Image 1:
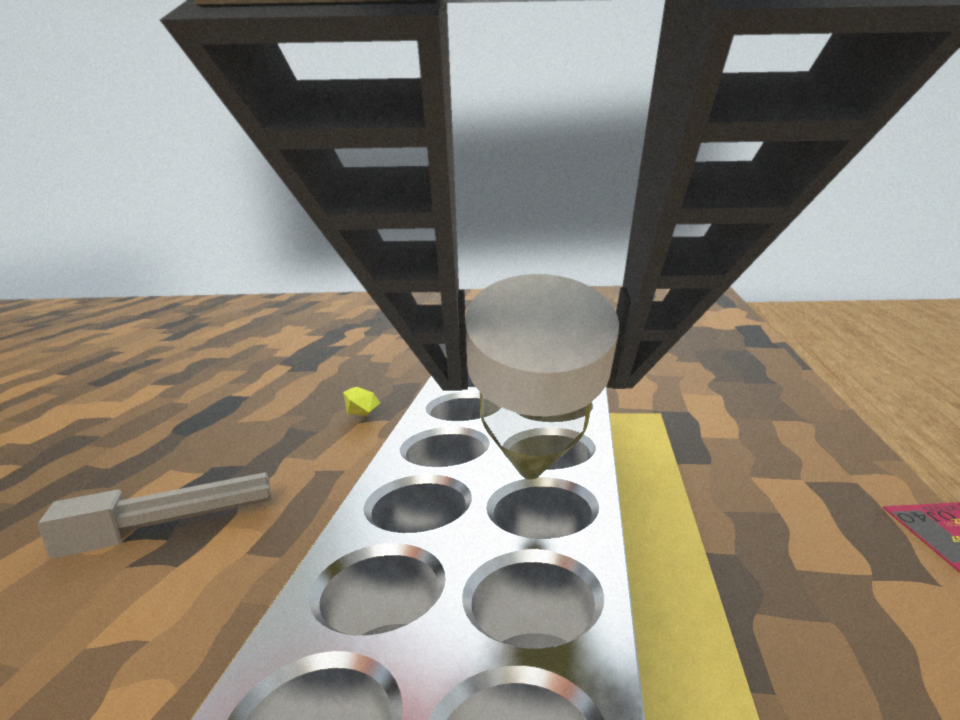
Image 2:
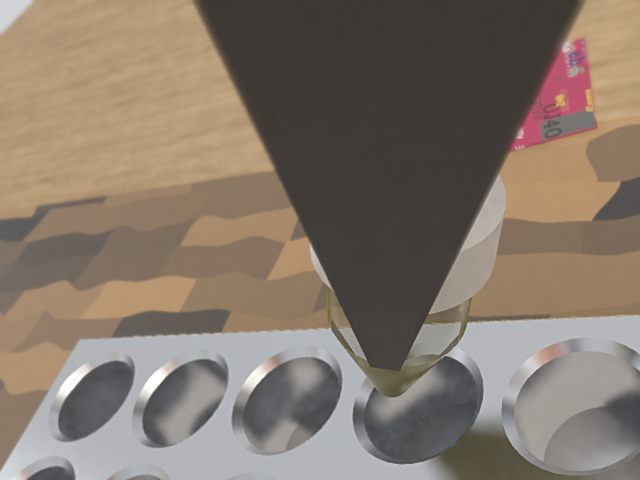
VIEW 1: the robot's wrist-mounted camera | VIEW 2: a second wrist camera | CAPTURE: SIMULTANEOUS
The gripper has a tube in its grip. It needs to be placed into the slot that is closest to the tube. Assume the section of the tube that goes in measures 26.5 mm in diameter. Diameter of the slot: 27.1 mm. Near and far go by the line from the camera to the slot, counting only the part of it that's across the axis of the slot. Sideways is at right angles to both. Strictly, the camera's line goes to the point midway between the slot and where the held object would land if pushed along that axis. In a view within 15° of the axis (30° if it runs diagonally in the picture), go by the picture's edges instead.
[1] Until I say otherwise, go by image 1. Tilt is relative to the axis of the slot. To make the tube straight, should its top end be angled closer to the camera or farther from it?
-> It should be angled farther from the camera.
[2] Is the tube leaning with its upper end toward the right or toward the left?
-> Its upper end is leaning toward the right.
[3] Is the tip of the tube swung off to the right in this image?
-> No.
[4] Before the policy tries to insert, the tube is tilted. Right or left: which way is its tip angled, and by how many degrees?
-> Left, 4 degrees
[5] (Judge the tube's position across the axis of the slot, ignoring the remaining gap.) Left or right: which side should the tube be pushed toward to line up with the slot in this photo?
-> right
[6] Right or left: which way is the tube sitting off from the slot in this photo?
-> left
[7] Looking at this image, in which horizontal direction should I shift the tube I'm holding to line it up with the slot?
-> To the right.
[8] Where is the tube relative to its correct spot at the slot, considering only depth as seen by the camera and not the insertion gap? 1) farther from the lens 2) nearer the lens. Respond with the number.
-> 1
